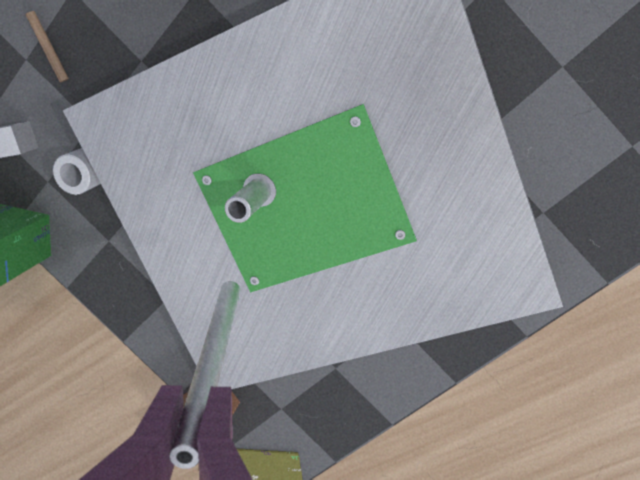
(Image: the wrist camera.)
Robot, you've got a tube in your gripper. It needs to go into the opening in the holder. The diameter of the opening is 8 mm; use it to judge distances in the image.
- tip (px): [230, 289]
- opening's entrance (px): [237, 209]
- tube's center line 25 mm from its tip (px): [220, 326]
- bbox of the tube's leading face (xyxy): [220, 280, 240, 298]
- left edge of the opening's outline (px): [228, 209]
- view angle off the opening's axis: 28°
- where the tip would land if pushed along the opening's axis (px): [268, 244]

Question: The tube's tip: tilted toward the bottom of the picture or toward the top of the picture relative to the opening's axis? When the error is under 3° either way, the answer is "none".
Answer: none

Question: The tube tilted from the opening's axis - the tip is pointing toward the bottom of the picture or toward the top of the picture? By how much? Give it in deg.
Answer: 1° up

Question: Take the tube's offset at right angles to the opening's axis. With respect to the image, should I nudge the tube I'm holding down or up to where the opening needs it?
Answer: up

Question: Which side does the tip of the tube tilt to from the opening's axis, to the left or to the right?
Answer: left

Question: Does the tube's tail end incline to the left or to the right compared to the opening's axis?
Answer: right

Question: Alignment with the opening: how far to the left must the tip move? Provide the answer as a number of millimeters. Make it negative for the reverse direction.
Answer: 13

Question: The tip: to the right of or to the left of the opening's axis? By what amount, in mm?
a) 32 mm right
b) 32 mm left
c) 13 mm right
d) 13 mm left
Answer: c
